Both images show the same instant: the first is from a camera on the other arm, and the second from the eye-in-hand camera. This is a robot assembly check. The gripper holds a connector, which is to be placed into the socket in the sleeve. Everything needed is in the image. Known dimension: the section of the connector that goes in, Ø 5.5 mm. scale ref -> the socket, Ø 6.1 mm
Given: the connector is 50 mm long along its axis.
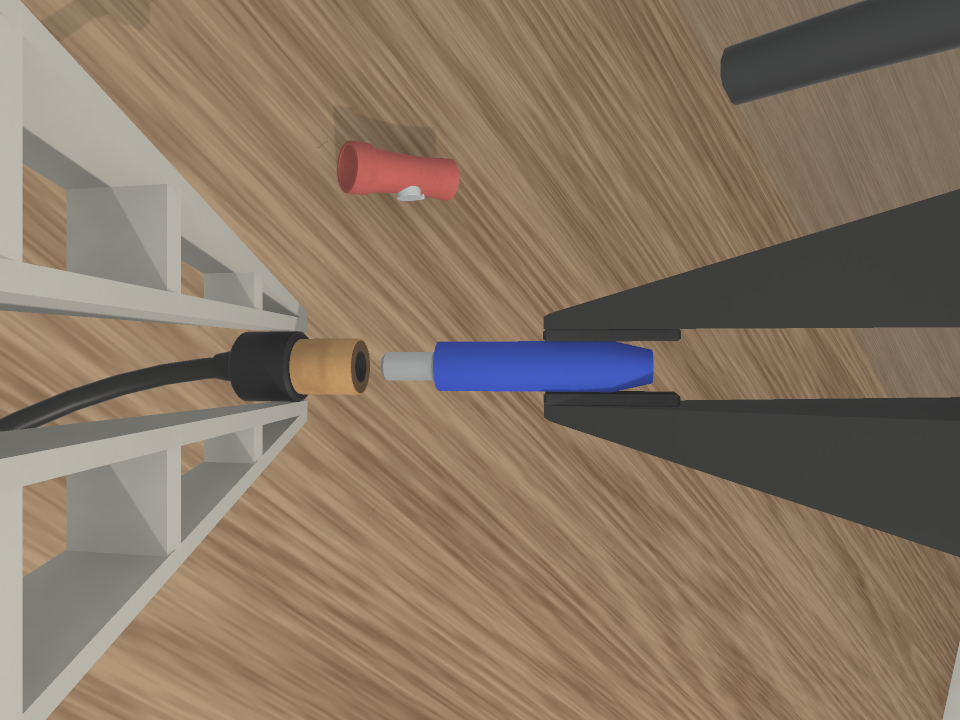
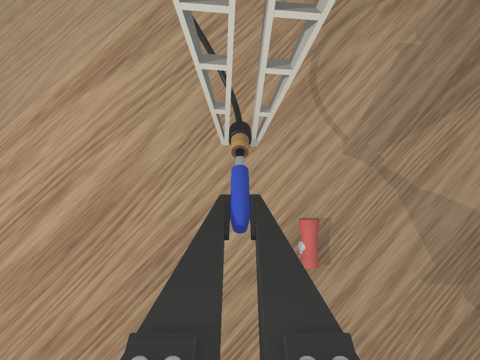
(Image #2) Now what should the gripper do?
Move the connector 1.8 mm closer to the camera. Then slide it straight in.
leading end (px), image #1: (383, 366)
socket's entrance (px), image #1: (360, 366)
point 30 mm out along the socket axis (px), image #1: (516, 366)
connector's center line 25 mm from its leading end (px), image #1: (512, 366)
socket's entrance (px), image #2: (240, 152)
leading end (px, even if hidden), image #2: (239, 159)
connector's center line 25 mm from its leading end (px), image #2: (239, 189)
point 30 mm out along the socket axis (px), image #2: (240, 188)
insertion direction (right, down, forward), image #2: [0.00, -0.66, 0.75]
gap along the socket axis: 4.0 mm
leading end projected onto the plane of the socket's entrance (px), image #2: (239, 154)
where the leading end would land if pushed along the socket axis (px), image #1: (363, 366)
